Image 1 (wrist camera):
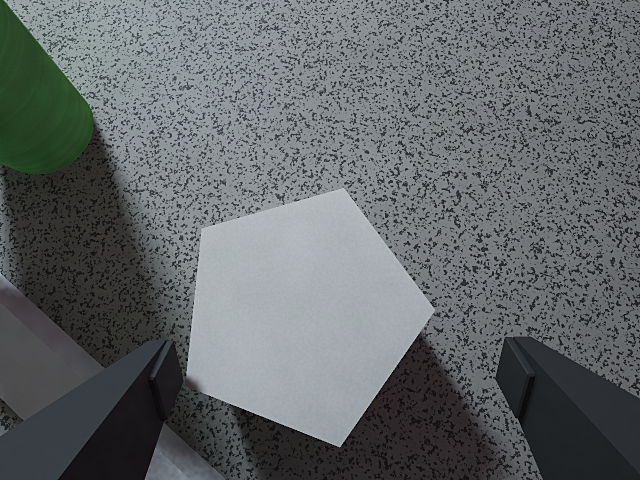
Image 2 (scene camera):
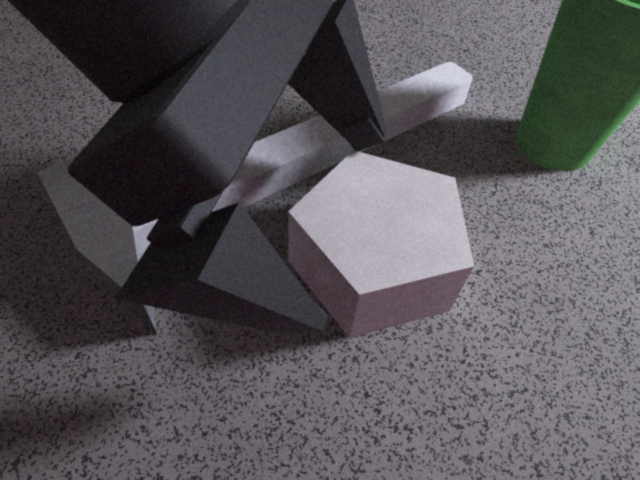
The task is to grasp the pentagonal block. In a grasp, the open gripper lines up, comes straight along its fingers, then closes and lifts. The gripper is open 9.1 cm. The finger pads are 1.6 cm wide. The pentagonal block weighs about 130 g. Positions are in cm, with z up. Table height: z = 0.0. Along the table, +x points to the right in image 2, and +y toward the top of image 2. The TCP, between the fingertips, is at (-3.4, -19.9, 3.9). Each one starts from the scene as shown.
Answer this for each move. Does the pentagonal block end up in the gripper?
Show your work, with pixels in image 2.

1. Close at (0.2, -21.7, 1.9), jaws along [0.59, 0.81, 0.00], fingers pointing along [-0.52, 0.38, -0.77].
Open fingertips: (366, 371) and (473, 220)
Their height above the table: 1.9 cm
Way in: clear.
The fingers overlap it by 2.0 cm from their tips.
They meet a corner or a slope.
That's too steep for friction to hold.
Answer: No.

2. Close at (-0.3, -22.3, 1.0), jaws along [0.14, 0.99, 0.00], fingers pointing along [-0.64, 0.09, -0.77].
Open fingertips: (409, 421) and (414, 228)
Their height above the table: 1.0 cm
Way in: a finger hits the pentagonal block at (458, 195).
Answer: No.

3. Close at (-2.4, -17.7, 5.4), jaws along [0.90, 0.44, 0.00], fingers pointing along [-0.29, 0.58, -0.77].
Open fingertips: (264, 189) and (459, 127)
Their height above the table: 5.4 cm
Way in: clear.
Between the pads: nothing. They close 1.7 cm short of it.
Answer: No.

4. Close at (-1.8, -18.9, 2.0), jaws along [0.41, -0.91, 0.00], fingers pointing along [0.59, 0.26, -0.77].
Open fingertips: (331, 165) and (428, 317)
Their height above the table: 2.0 cm
Way in: clear.
The fingers overlap it by 2.8 cm from their tips.
Width at the pads: 7.3 cm
Once gripped, the pads press on it head-on.
Weight: about 130 g
Center of mass: (379, 241)
The pads can hold that.
Answer: Yes.

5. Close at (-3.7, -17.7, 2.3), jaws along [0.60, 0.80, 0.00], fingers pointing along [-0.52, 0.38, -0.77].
Open fingertips: (267, 270) and (385, 151)
Their height above the table: 2.3 cm
Way in: clear.
The fingers overlap it by 2.3 cm from their tips.
Width at the pads: 6.5 cm
Once gripped, the pads press on it about 25° from head-on.
Weight: about 130 g
Center of mass: (379, 241)
The pads can hold that.
Answer: Yes.

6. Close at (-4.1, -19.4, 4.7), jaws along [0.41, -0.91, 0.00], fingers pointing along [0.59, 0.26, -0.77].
Open fingertips: (284, 125) and (383, 288)
Their height above the table: 4.7 cm
Way in: clear.
Between the pads: nothing. They close 0.8 cm short of it.
Answer: No.

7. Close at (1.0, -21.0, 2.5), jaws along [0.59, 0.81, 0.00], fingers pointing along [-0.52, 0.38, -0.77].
Open fingertips: (390, 350) and (492, 203)
Their height above the table: 2.5 cm
Way in: clear.
The fingers overlap it by 1.4 cm from their tips.
They meet a corner or a slope.
That's too steep for friction to hold.
Answer: No.

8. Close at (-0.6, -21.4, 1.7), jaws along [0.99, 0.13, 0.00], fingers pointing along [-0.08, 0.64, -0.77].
Open fingertips: (298, 292) and (508, 275)
Their height above the table: 1.7 cm
Way in: clear.
The fingers overlap it by 2.4 cm from their tips.
Width at the pads: 5.7 cm
Once gripped, the pads press on it about 20° from head-on.
Weight: about 130 g
Center of mass: (379, 241)
The pads can hold that.
Answer: Yes.
